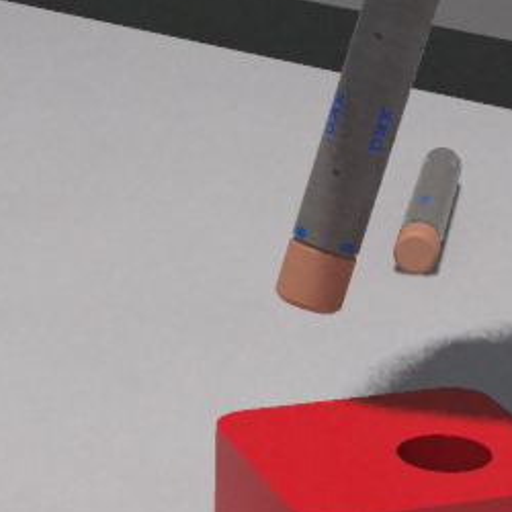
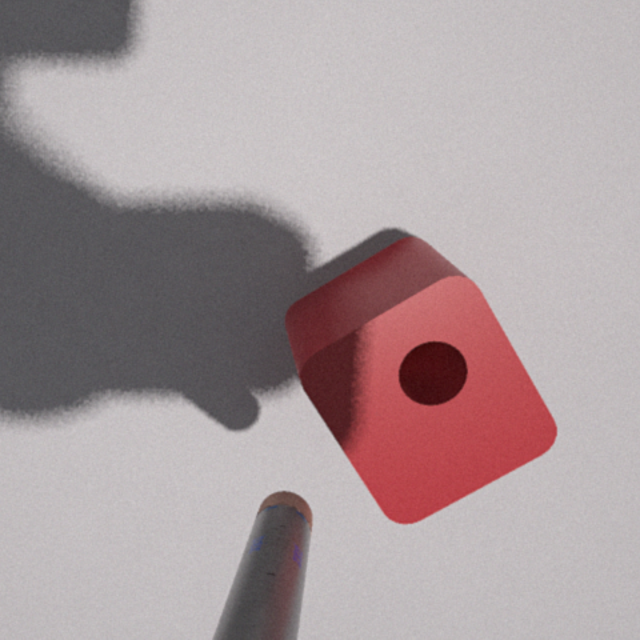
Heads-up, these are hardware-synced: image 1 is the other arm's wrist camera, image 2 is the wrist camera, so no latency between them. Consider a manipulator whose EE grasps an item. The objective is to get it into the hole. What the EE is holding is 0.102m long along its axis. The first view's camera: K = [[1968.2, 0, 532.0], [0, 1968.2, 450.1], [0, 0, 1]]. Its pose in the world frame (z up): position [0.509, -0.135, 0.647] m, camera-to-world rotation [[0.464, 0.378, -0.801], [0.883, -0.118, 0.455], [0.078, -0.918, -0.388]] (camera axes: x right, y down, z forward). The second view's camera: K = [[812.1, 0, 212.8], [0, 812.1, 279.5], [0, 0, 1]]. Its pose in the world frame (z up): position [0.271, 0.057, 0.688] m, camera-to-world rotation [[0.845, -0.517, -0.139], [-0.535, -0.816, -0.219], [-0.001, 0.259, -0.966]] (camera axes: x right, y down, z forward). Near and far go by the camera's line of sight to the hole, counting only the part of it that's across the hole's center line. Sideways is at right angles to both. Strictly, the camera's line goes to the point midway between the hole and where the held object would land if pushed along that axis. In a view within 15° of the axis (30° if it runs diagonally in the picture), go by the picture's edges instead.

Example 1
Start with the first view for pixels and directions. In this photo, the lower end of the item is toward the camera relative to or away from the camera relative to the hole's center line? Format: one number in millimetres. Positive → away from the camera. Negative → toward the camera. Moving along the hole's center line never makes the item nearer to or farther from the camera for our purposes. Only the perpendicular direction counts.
33
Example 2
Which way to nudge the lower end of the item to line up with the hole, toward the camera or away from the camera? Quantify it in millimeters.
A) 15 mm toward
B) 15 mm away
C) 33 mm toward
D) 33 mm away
C
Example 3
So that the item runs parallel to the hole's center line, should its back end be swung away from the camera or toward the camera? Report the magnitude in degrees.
toward, 8°
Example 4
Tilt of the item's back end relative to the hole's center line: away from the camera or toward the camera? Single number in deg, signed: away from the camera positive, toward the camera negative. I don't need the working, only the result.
8
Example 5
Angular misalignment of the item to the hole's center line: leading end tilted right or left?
left
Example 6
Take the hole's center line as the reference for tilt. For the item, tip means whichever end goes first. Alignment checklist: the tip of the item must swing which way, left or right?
right
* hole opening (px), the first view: (444, 453)
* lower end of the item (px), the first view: (306, 304)
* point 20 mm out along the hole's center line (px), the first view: (453, 322)
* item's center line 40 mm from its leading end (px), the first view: (383, 57)
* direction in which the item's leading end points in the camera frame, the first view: [-0.32, 0.92, 0.23]
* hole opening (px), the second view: (433, 373)
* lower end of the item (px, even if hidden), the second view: (285, 516)
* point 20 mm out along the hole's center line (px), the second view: (462, 415)
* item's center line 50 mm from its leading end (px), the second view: (257, 630)
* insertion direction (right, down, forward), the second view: [0.00, -0.26, 0.97]
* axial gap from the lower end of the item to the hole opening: 10 mm
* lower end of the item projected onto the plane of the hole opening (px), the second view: (281, 490)
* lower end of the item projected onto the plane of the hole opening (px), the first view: (304, 364)
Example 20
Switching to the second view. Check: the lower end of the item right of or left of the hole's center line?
left
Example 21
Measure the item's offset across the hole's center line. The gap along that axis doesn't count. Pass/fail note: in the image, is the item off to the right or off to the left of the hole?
Off to the left
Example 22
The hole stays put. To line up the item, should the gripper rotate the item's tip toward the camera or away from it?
Rotate the tip 16° toward the camera.
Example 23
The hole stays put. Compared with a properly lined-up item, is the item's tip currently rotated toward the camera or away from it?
The tip is rotated 16° away from the camera.
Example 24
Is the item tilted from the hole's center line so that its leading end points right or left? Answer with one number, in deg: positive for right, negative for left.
4
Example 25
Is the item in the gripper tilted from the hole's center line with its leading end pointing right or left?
right
